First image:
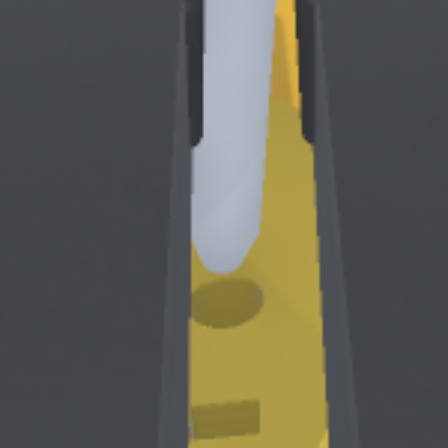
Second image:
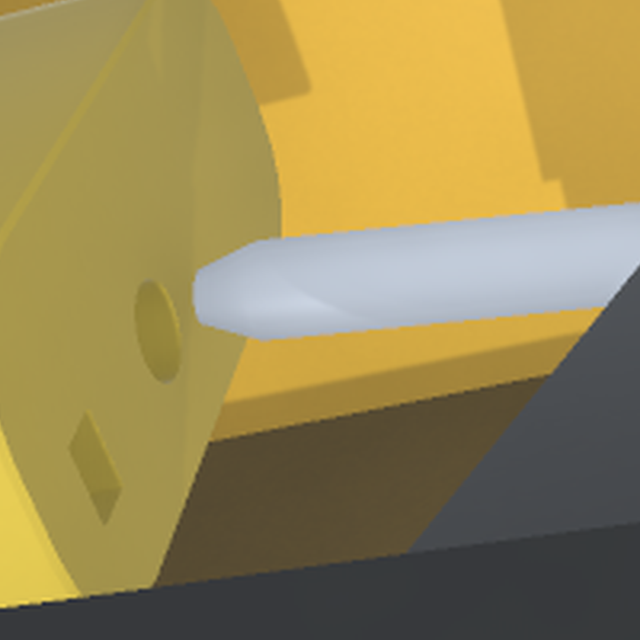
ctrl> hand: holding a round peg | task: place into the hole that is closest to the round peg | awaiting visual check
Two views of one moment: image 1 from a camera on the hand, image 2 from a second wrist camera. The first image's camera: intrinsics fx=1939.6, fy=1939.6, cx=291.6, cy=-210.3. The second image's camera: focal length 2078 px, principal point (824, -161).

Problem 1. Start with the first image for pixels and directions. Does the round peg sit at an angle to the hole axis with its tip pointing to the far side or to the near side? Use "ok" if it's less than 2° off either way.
ok
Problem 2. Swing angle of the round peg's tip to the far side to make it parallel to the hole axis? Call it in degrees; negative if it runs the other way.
-1
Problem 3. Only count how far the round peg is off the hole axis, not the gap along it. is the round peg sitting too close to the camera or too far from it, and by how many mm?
too far from the camera, 3.1 mm
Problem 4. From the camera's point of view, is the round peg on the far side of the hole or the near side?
The far side
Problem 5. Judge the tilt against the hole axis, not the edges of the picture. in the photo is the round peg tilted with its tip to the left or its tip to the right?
left
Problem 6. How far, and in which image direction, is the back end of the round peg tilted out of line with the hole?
9° to the right
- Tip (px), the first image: (221, 259)
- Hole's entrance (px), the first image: (225, 301)
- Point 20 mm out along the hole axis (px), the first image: (200, 128)
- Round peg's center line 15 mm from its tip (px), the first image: (229, 131)
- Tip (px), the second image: (202, 296)
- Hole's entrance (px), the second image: (158, 330)
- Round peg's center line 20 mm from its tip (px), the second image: (486, 267)
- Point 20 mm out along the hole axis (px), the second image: (438, 260)
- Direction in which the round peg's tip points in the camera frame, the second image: [-1.00, 0.10, -0.01]
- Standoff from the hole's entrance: 2.4 mm
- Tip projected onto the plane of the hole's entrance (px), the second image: (169, 304)
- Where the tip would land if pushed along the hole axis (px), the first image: (224, 279)
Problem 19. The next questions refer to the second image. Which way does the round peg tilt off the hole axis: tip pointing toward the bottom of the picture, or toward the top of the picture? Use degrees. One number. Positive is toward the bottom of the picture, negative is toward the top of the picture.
-8
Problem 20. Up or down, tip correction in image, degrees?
Down 8°
